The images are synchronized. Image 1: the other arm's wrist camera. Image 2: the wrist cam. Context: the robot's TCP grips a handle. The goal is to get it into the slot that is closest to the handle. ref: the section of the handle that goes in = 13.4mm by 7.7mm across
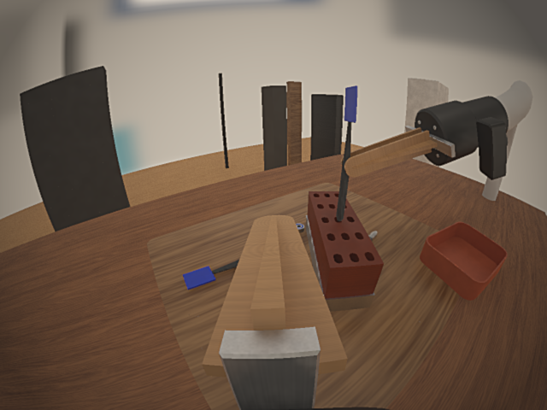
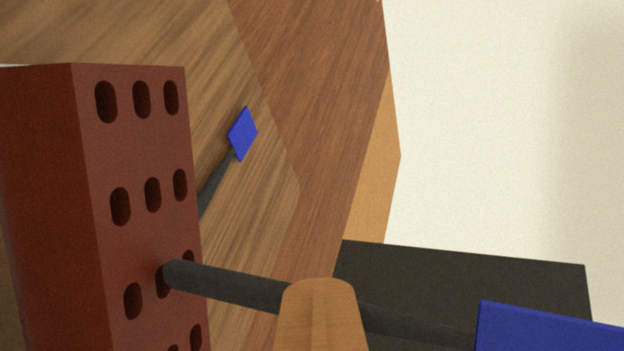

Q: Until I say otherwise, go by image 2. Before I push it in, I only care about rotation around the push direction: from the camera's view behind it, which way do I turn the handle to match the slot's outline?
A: Clockwise

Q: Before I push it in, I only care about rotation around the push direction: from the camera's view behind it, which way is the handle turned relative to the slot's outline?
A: Counterclockwise

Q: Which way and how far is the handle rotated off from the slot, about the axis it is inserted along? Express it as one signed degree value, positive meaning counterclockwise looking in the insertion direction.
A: +4°

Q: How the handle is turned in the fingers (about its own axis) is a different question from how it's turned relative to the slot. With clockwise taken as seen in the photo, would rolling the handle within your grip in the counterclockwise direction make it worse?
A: Yes

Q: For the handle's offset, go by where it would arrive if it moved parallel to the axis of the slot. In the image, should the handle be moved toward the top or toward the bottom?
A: Bottom

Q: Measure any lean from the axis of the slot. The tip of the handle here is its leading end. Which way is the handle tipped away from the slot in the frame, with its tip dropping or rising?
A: rising

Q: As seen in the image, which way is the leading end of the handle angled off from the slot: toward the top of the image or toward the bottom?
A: top

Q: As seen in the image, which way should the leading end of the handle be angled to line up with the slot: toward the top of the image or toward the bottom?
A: bottom

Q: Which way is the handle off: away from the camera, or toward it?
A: toward

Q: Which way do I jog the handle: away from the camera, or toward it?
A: away
